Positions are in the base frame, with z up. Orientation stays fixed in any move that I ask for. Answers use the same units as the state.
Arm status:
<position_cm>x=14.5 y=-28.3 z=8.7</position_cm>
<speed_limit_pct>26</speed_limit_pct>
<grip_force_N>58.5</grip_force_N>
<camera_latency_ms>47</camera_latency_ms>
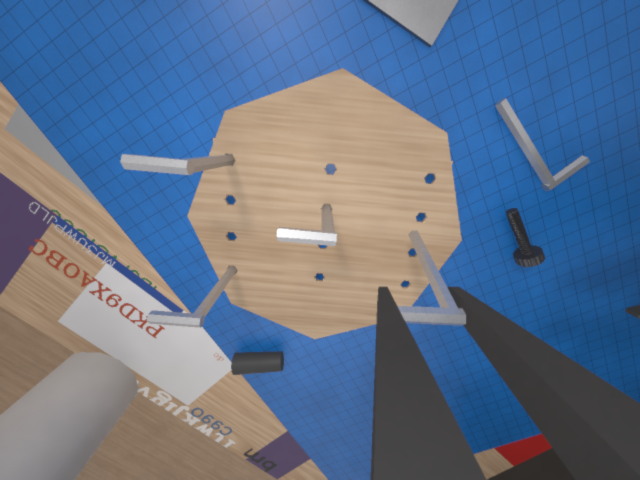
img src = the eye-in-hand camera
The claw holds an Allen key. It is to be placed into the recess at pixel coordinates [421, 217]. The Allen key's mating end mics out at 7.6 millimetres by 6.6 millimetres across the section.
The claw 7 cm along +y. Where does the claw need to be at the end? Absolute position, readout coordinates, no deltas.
x=14.5 y=-21.3 z=8.7
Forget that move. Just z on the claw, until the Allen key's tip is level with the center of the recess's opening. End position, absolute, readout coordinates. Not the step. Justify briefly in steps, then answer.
Now at x=14.5 y=-28.3 z=8.7
Move by x=0.0 y=0.0 z=-2.2
x: 14.5 + 0.0 = 14.5
y: -28.3 + 0.0 = -28.3
z: 8.7 - 2.2 = 6.5
Final answer: x=14.5 y=-28.3 z=6.5
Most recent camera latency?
47 ms
